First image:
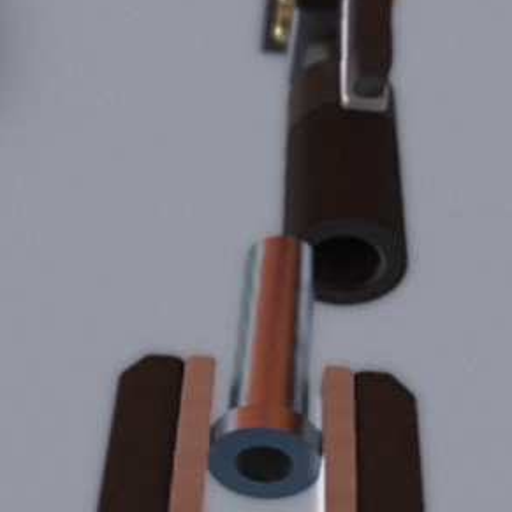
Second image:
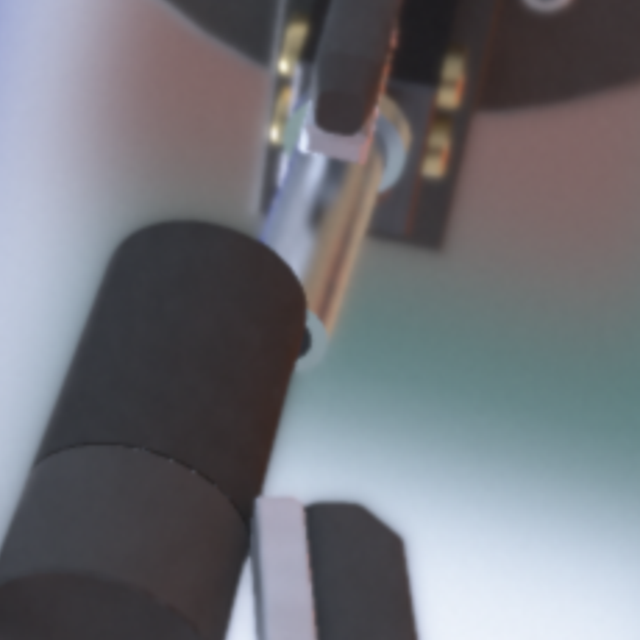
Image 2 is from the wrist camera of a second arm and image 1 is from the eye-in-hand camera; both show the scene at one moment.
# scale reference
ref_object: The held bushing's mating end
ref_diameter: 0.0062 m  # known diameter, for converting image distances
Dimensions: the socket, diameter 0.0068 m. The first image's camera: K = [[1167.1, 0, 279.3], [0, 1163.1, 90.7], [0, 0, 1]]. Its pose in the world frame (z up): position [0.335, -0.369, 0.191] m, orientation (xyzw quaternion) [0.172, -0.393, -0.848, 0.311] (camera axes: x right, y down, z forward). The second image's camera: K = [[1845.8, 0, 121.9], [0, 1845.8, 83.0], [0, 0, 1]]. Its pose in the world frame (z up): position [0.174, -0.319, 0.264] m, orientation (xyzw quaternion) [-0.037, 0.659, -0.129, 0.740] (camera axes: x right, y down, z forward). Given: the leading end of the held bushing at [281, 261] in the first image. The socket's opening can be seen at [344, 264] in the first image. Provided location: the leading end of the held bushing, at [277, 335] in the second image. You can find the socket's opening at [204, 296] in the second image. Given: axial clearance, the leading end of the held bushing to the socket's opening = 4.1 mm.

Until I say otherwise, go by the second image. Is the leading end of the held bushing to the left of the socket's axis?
No

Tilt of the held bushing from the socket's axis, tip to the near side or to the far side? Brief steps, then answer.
Tip at [277, 335]
10 mm back along its center line: [314, 231]
If it were straight, that would be at [306, 224]
The difference has a component of 3.7 px to the far side
At about 11.39 px/mm, that's 3.7 / 11.39 = 0.3 mm
Its tail end leans asin(0.3 / 10) = 2° that way, so its tip points to the near side
Answer: Near side

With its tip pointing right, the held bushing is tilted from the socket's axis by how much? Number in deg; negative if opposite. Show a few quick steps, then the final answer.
Tip at [277, 335]
10 mm back along its center line: [314, 231]
If it were straight, that would be at [306, 224]
The difference has a component of 9.1 px right
At about 15.7 px/mm, that's 9.1 / 15.7 = 0.6 mm
Its tail end leans asin(0.6 / 10) = 3° that way, so its tip points left
Answer: -3

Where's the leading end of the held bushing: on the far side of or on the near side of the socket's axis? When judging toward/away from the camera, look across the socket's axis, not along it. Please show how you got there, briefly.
The second image: tip at [277, 335], socket at [204, 296]
The first image: tip at [281, 261], socket at [344, 264]
Let g be the gap along the axis, d the offset away from the second image's camera, and s the offset to the right in the second image
s ≈ 4.7 mm
In the second image it looks -0.8 mm out along the axis: 0.72 g - 0.69 d + 0.02 s = -0.8
In the first image it looks -5.5 mm across the axis (right is positive): -1.0 d + 0.04 s = -5.5
Solving: g = 4.2 mm, d = 5.7 mm
Answer: Far side
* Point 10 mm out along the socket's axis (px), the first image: [346, 351]
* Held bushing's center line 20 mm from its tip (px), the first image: [264, 453]
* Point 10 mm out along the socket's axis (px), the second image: [240, 182]
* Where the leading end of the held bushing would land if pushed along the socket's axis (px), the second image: [264, 384]
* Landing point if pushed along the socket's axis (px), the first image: [282, 227]

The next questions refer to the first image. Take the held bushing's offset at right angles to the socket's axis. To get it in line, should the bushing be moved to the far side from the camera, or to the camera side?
To the far side from the camera, 4.7 mm.

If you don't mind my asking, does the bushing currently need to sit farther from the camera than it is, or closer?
farther

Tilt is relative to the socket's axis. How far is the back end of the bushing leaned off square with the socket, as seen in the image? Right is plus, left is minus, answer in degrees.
-2°

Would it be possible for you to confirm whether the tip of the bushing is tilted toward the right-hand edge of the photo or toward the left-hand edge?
It is tilted toward the right-hand edge.
